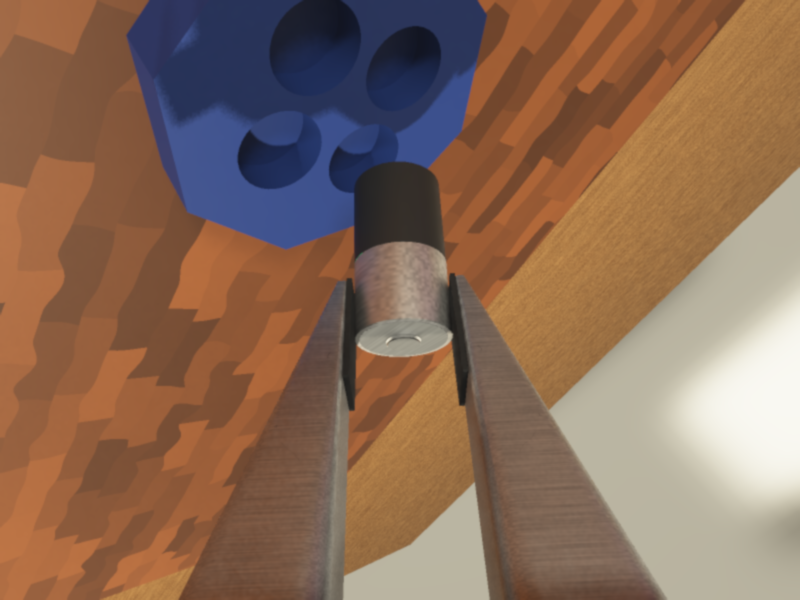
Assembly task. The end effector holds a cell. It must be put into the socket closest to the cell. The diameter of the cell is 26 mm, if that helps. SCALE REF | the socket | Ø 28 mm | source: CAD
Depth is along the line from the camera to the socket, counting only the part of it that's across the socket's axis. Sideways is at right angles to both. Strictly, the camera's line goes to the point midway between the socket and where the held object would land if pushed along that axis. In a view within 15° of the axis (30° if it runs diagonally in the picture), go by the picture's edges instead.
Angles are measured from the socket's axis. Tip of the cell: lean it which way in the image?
Left
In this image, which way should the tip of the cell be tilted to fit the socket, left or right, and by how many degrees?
Left, 29.9 degrees
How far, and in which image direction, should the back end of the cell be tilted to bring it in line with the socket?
29.9° to the right
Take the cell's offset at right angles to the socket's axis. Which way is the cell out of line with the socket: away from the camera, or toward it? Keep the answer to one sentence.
It is out of line toward the camera.
